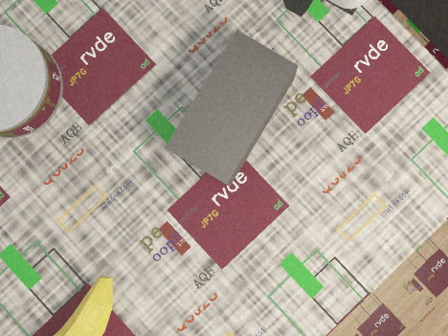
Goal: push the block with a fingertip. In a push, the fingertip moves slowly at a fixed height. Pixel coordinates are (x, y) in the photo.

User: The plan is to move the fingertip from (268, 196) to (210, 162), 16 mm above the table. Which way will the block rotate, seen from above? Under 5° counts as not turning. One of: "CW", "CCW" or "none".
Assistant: CW
